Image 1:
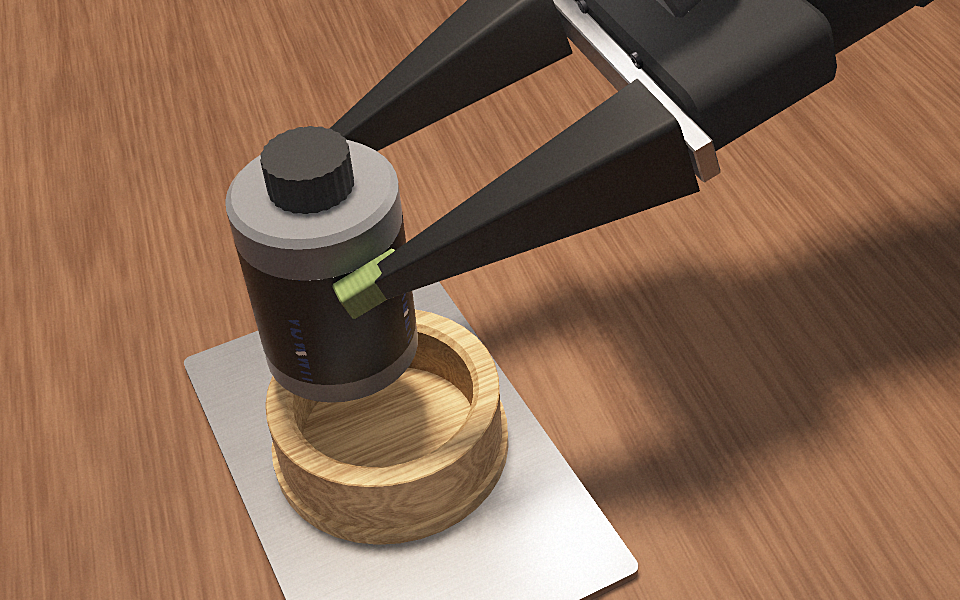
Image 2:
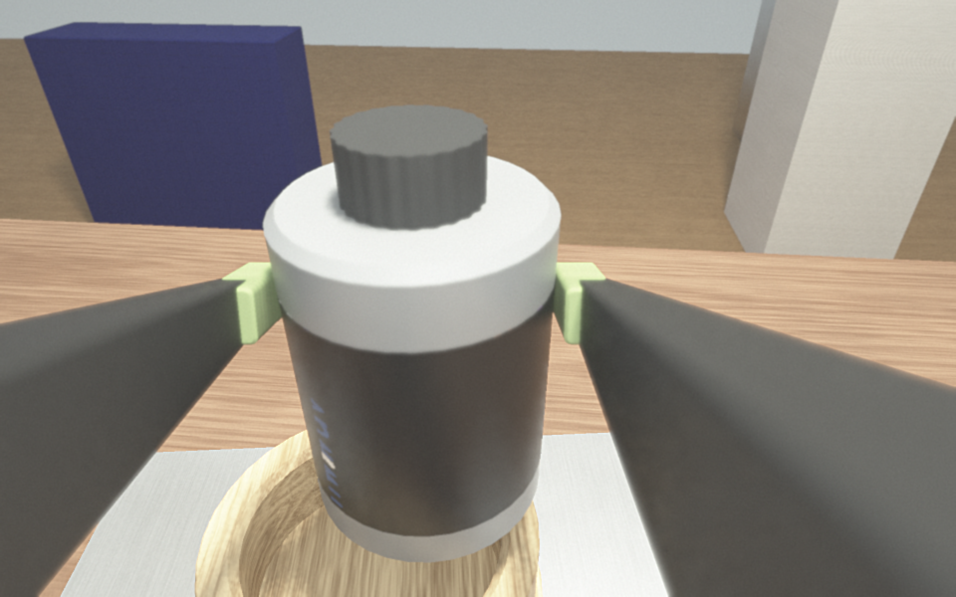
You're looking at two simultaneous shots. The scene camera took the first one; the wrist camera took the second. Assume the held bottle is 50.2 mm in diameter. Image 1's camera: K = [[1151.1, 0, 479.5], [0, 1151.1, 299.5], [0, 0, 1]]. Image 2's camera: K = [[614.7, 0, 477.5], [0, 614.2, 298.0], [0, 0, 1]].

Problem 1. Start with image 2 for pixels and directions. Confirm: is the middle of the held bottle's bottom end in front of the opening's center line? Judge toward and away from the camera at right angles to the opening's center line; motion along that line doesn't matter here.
No
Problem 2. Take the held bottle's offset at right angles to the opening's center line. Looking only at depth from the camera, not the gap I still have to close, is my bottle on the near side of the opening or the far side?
It's on the far side.
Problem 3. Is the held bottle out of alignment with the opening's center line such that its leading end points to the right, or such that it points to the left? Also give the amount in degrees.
0 degrees
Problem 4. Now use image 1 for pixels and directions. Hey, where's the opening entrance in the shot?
[382, 390]
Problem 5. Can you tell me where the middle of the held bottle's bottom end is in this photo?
[343, 348]
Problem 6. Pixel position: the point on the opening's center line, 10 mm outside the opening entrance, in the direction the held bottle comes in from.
[379, 370]
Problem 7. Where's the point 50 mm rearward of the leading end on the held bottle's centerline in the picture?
[320, 235]
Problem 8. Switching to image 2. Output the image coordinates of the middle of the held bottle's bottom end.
[430, 469]
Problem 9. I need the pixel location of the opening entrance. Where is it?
[372, 527]
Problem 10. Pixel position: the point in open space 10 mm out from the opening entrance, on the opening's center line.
[368, 499]
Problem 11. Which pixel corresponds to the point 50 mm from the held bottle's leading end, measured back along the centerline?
[419, 290]
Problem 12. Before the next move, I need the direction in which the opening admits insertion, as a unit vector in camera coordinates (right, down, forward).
[0.00, 0.83, 0.56]
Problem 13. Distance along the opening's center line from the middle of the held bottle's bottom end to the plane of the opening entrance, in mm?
11.0 mm
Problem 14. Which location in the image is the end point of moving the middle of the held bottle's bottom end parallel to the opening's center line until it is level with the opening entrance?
[432, 499]
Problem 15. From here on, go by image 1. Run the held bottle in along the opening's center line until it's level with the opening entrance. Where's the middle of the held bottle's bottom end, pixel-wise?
[347, 370]
